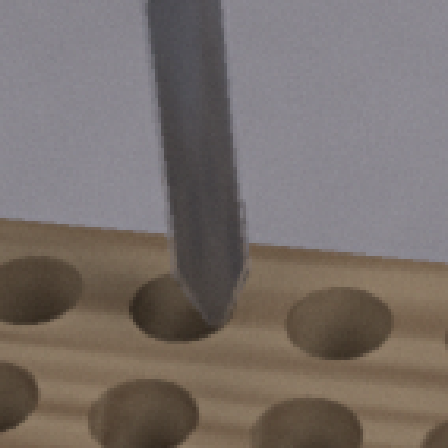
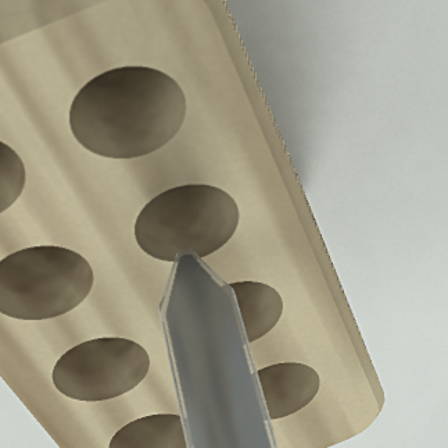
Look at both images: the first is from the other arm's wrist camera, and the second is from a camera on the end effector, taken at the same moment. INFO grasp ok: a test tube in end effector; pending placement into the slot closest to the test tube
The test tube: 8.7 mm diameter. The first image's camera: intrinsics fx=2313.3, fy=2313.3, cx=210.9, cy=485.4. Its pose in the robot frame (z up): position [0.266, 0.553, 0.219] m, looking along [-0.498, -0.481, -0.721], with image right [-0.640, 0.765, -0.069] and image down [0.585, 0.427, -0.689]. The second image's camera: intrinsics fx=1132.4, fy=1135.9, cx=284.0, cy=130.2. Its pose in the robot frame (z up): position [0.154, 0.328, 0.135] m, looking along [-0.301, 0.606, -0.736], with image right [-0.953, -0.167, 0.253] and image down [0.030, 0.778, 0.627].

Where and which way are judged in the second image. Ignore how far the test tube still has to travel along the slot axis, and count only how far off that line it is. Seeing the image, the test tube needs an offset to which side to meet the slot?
The right
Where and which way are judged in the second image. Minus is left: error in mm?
-1 mm
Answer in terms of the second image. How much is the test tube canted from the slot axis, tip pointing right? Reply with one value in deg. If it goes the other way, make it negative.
1
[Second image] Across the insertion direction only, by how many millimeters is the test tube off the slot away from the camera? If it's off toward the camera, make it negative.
+5 mm
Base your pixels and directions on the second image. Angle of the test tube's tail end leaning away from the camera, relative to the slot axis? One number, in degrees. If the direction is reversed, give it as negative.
0
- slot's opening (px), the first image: [182, 306]
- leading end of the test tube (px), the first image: [216, 320]
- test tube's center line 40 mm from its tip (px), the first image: [186, 25]
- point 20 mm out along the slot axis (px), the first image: [168, 166]
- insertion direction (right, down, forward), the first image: [0.07, 0.69, 0.72]
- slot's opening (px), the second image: [187, 224]
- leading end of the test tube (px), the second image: [185, 255]
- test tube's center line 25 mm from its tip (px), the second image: [229, 433]
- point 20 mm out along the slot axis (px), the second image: [225, 361]
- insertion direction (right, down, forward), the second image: [-0.25, -0.63, 0.74]
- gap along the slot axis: 0 mm
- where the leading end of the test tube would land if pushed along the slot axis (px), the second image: [184, 254]
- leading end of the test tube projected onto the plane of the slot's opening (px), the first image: [216, 321]
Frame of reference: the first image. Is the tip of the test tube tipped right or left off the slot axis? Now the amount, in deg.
right, 1°
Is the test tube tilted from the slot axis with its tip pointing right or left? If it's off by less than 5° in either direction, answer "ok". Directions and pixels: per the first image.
ok
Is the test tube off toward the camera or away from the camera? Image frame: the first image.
toward the camera
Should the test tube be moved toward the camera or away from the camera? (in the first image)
away from the camera
